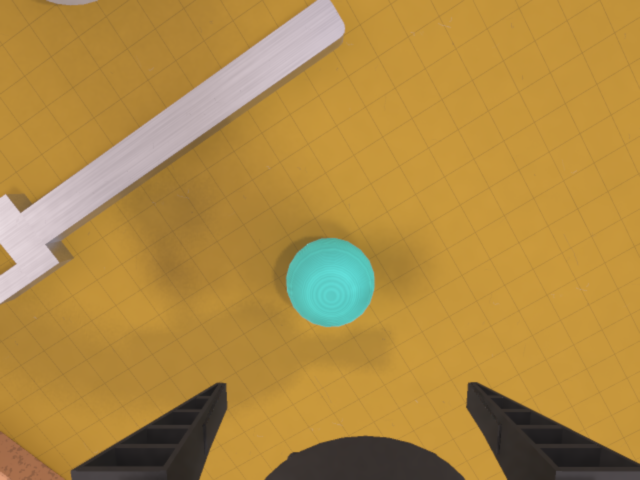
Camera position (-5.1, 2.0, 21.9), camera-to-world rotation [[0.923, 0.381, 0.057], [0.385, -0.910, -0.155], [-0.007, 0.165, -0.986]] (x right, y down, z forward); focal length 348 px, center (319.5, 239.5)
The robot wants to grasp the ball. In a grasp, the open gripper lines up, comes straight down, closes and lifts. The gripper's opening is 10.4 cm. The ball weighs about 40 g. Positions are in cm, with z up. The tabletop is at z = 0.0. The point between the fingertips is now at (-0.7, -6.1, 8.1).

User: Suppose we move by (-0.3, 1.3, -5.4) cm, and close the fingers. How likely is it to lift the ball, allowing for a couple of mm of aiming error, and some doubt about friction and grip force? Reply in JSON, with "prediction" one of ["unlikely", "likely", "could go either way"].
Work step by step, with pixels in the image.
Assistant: Open fingertips: (254, 318) and (433, 317)
Their height above the table: 2.6 cm
Way in: clear.
The fingers overlap it by 1.9 cm from their tips.
They only catch its edge, so the first finger pushes it aside.
Answer: {"prediction": "unlikely"}
